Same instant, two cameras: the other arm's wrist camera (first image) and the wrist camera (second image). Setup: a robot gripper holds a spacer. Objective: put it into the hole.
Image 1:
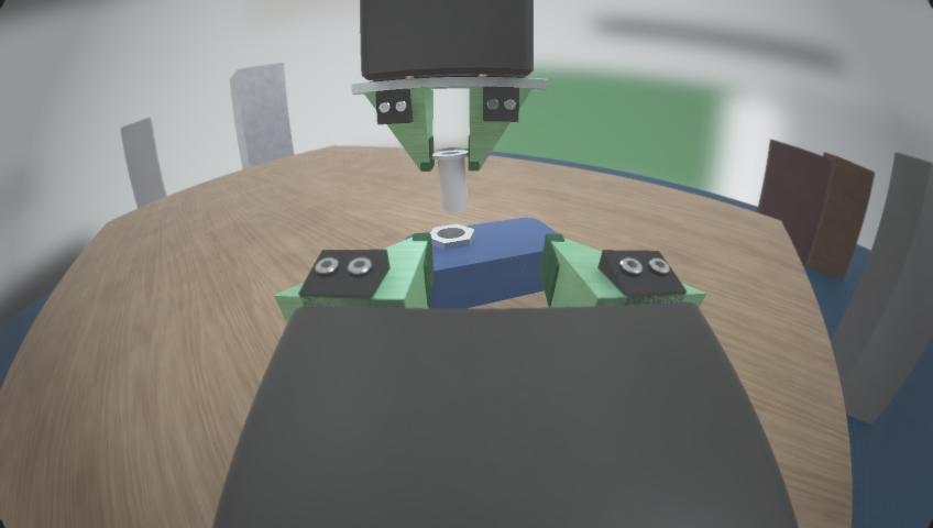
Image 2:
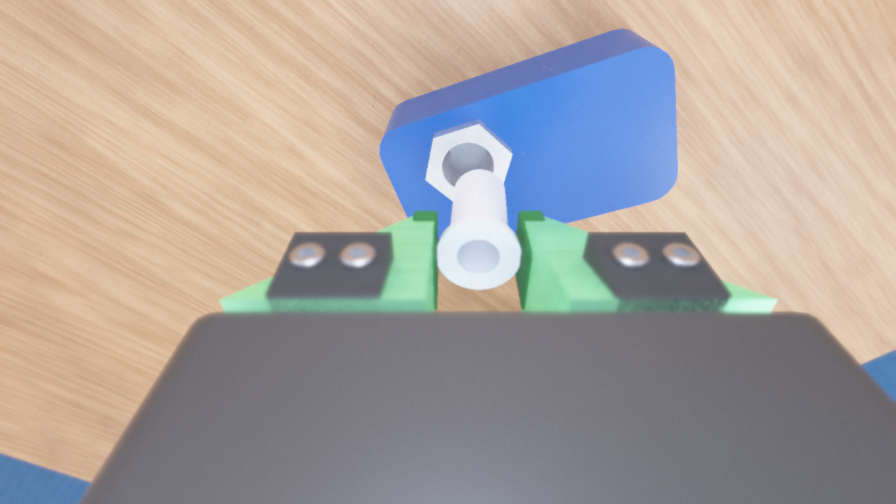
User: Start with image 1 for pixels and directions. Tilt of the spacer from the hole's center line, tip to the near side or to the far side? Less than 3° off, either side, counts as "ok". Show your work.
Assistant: If it were straight, the spacer would be seen about 72° from end-on
It's seen about 72° from end-on
Its back end leans 72 - 72 = 0°
=> ok
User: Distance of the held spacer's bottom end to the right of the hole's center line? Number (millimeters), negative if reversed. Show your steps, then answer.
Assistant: Tip at [455, 207], hole at [451, 232]
Gap along the axis ≈ 16.1 mm
Pushed straight in, it lands at [456, 232]
Its miss has a component of 5.5 px right
Scale that way ≈ 1.67 px/mm
Offset = 5.5 / 1.67 = 3.3 mm
=> +3.3
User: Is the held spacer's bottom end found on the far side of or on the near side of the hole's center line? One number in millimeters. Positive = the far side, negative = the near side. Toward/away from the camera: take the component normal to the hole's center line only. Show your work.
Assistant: Image 1: tip at [455, 207], hole at [451, 232]
Image 2: tip at [479, 192], hole at [468, 167]
Let g be the gap along the axis, d the offset away from image 1's camera, and s the offset to the right in image 1
s ≈ 3.3 mm
In image 1 it looks 14.6 mm out along the axis: 0.92 g + 0.38 d = 14.6
In image 2 it looks 7.5 mm out along the axis: 0.44 g - 0.9 d - 0.02 s = 7.5
Solving: g = 16.1 mm, d = -0.5 mm
=> -0.5
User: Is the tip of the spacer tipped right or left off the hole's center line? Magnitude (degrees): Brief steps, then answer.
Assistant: Tip at [455, 207]
30 mm back along its center line: [450, 156]
If it were straight, that would be at [452, 156]
The difference has a component of 2.0 px left
At about 1.81 px/mm, that's 2.0 / 1.81 = 1.1 mm
Its back end leans asin(1.1 / 30) = 2° that way, so its tip points right
=> Right, 2°
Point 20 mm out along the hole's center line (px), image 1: [449, 201]
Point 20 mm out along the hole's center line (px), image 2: [468, 198]
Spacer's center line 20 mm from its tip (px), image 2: [478, 229]
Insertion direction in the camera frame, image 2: [0.03, -0.60, 0.80]
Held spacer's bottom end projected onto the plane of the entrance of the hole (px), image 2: [478, 168]
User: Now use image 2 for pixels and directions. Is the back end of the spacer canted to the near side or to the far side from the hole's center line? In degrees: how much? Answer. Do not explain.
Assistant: Near side, 1°
